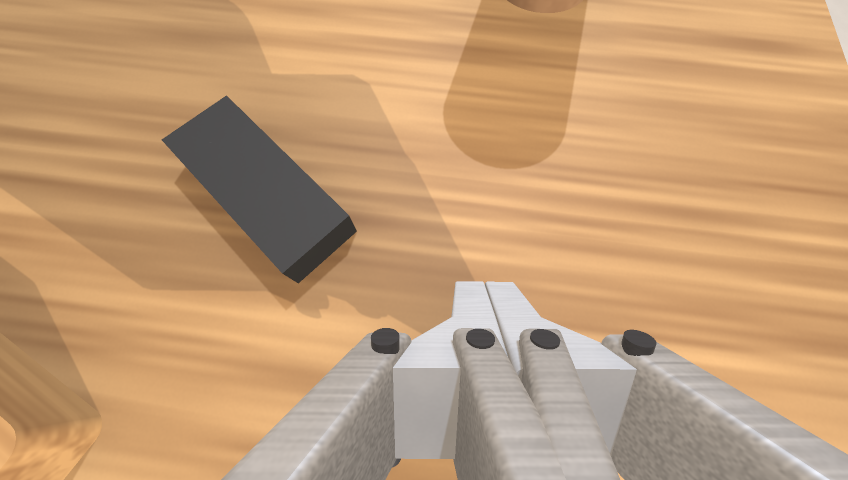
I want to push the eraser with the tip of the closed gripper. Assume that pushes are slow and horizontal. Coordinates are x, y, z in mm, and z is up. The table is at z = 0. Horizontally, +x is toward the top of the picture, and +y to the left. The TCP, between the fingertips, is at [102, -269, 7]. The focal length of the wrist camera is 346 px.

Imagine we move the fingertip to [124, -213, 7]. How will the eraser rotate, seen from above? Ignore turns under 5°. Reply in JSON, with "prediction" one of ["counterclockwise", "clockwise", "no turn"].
{"prediction": "clockwise"}

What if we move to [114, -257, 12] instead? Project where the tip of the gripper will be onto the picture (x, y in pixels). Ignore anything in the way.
[429, 262]

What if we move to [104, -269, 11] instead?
[484, 307]
